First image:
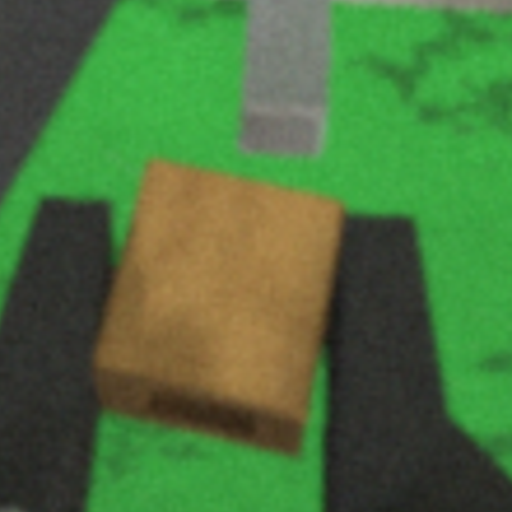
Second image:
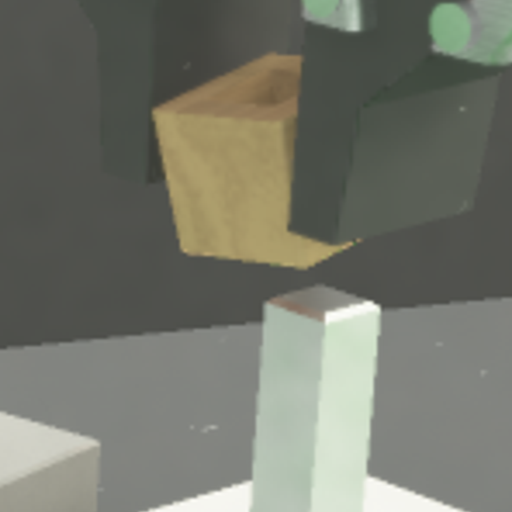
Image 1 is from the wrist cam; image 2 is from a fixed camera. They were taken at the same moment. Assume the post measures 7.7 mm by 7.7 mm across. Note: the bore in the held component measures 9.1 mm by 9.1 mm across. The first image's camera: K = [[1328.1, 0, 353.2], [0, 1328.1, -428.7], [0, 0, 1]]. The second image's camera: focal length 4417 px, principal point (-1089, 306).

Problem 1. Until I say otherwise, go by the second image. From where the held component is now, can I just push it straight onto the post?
Not yet. Tilt the held component's back end 14 degrees right, pivoting on its leading end. Shift the held component 3 mm right and 1 mm towards the camera. Then push it straight on.
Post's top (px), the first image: (281, 136)
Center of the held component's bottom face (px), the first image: (246, 211)
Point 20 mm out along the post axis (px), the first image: (268, 379)
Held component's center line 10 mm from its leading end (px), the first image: (215, 340)
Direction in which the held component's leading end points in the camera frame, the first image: [0.19, -0.71, 0.68]
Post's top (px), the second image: (323, 299)
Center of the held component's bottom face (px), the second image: (300, 231)
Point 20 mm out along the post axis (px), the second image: (338, 104)
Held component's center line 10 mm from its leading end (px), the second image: (281, 136)
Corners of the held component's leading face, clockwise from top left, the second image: (178, 253), (294, 194), (424, 209), (306, 270)
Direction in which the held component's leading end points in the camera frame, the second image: [0.27, 0.93, 0.27]
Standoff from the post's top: 6 mm
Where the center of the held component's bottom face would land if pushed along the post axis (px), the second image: (295, 293)
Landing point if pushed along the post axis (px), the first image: (251, 140)
